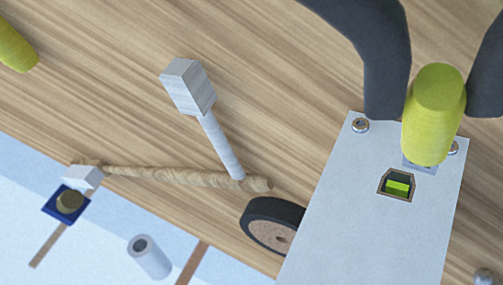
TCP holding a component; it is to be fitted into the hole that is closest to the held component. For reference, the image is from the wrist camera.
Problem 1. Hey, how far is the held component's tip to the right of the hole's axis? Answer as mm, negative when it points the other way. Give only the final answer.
5.4
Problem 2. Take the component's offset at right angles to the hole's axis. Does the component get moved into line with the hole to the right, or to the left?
left
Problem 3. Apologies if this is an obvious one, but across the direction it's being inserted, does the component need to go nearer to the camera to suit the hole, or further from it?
further
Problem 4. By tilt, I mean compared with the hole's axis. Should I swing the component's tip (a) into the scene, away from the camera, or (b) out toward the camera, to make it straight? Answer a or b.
b
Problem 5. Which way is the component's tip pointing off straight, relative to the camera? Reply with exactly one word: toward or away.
away
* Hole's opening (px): (397, 184)
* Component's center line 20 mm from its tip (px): (429, 126)
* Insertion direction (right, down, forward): [0.03, 0.64, 0.76]
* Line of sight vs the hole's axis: 31°
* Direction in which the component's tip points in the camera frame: [0.09, 0.40, 0.91]
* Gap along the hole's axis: 22.3 mm
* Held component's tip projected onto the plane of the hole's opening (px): (415, 203)
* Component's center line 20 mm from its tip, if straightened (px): (431, 102)
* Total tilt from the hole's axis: 17°
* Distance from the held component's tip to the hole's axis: 7.5 mm
